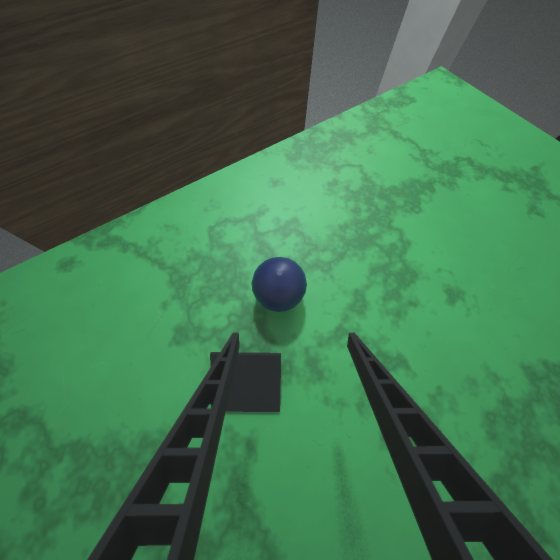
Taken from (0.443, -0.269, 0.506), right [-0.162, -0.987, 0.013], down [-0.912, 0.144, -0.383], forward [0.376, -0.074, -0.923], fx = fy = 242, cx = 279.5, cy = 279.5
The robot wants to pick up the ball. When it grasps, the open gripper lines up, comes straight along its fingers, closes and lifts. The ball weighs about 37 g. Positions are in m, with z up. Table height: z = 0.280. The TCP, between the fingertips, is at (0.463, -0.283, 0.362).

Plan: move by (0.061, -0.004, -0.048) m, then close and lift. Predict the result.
It's held firmly, and lifts cleanly.
